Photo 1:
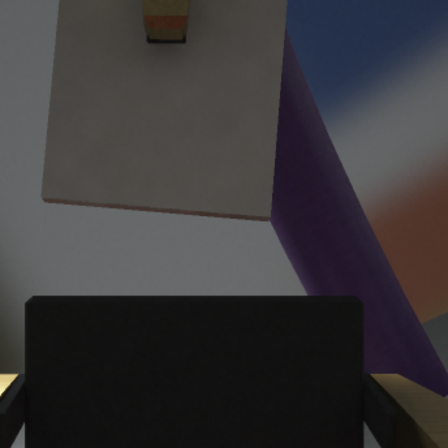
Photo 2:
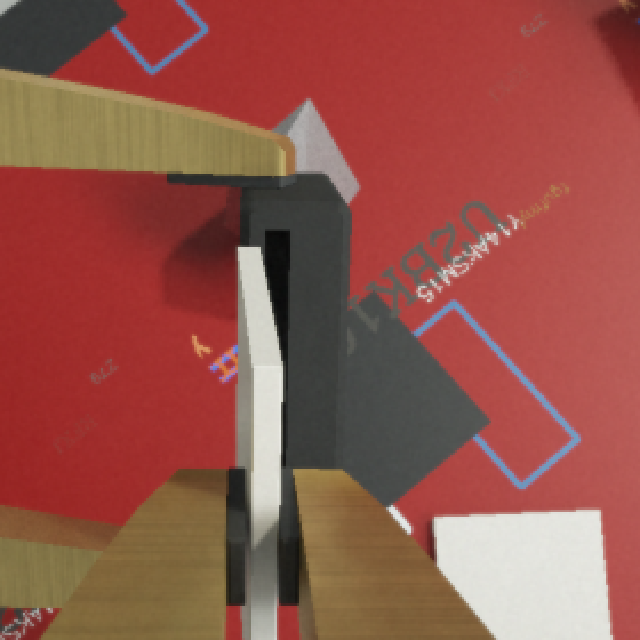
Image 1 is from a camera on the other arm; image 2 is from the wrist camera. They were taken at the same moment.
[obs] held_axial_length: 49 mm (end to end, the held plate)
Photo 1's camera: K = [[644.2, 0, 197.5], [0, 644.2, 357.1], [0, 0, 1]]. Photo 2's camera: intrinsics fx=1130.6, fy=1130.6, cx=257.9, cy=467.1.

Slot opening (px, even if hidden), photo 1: (162, 297)
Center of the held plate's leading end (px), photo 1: (156, 210)
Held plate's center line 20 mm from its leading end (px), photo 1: (164, 113)
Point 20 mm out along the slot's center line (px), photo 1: (162, 202)
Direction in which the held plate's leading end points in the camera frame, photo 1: [-0.08, 1.00, -0.05]
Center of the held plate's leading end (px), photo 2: (247, 399)
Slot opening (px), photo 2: (275, 374)
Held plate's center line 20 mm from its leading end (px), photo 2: (253, 455)
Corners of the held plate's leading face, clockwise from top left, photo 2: (237, 246), (259, 246), (256, 535), (236, 535)
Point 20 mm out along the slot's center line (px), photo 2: (279, 411)
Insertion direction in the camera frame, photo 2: [-0.01, -0.35, 0.94]
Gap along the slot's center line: 17.2 mm
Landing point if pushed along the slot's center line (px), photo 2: (246, 368)
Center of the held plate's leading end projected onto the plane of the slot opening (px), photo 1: (156, 295)

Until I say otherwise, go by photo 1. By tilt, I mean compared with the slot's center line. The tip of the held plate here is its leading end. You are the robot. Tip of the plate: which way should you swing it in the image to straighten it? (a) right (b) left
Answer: a

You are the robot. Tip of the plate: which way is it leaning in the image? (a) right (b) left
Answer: b

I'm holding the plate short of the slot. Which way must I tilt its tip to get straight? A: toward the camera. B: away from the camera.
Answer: B

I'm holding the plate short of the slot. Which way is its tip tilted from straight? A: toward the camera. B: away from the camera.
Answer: A

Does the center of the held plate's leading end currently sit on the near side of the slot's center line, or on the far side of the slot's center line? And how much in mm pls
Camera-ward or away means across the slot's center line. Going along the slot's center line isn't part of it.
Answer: 4.6 mm to the near side

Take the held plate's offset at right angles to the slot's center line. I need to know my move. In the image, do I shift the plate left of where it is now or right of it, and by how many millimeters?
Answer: Right of it, 1.2 mm

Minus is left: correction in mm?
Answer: 1.2 mm
